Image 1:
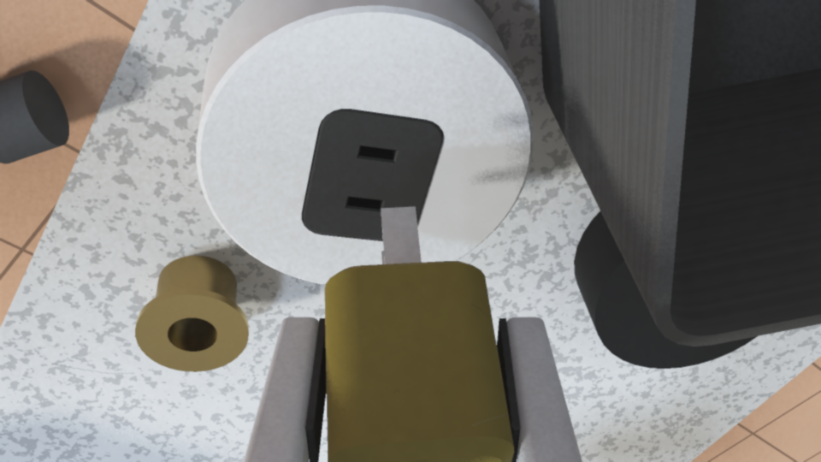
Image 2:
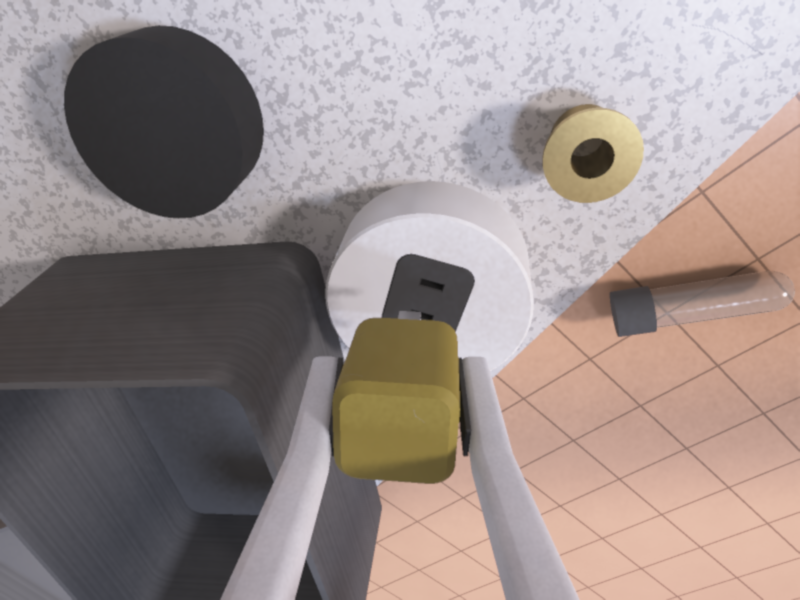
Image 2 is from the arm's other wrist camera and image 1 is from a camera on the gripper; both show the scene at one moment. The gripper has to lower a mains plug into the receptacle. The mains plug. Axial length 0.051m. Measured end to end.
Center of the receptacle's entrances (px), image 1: (371, 179)
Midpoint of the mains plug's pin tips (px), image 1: (397, 230)
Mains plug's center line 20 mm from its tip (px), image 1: (405, 319)
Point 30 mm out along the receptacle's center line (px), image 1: (386, 278)
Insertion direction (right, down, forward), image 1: [-0.13, -0.63, 0.77]
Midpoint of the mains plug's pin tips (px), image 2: (409, 332)
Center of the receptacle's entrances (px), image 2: (426, 300)
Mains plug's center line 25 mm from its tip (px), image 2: (403, 376)
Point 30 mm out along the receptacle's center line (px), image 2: (416, 362)
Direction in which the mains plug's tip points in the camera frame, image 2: [0.08, -0.40, 0.91]
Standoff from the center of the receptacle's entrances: 16.9 mm
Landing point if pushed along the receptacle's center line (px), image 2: (415, 300)
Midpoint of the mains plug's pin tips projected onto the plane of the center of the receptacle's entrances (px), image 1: (388, 178)
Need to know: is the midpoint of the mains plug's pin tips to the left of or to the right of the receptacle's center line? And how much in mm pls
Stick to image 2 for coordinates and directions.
3.5 mm left
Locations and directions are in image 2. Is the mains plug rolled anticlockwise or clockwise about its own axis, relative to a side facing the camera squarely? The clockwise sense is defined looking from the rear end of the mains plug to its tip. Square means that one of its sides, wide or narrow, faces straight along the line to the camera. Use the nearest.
Anticlockwise
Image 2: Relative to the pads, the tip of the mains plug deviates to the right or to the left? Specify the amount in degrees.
5° right
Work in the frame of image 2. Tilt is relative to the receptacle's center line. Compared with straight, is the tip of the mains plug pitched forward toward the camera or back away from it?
The tip is pitched back away from the camera.
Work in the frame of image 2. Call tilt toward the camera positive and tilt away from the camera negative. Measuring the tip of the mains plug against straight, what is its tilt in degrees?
-11°
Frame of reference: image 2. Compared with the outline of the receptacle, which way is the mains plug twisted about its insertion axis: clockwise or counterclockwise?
It's twisted counterclockwise.
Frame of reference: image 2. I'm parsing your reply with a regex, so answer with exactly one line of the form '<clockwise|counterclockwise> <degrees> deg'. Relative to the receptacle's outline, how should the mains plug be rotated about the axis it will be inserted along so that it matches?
clockwise 14 deg
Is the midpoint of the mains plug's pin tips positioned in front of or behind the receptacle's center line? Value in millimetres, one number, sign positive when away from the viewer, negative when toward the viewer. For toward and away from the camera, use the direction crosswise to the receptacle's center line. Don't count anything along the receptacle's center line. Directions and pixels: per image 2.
0.4
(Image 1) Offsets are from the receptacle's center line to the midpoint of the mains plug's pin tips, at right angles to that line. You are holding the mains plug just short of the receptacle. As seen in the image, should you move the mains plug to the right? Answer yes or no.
No
